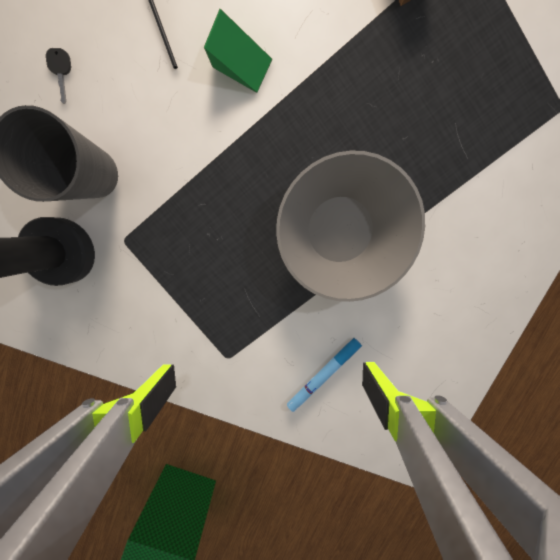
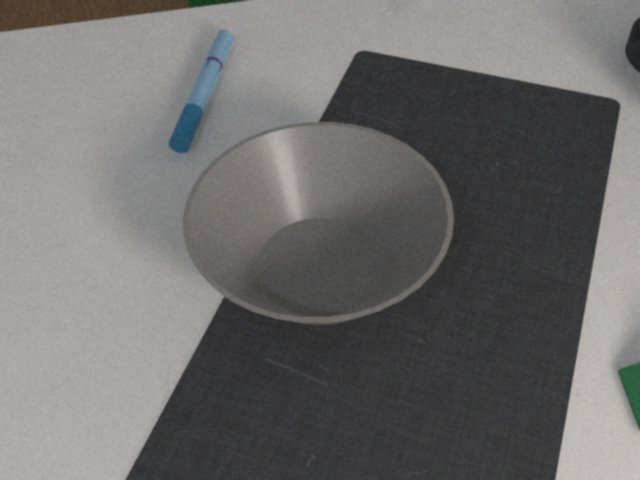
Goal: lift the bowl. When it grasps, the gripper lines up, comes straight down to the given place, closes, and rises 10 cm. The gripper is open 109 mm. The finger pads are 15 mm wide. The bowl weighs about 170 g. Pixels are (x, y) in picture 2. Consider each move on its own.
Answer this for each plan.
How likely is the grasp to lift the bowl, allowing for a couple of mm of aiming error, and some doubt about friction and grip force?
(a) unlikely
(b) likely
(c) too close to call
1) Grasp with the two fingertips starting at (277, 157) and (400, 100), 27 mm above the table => a
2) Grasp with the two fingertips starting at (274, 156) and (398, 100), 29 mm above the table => a
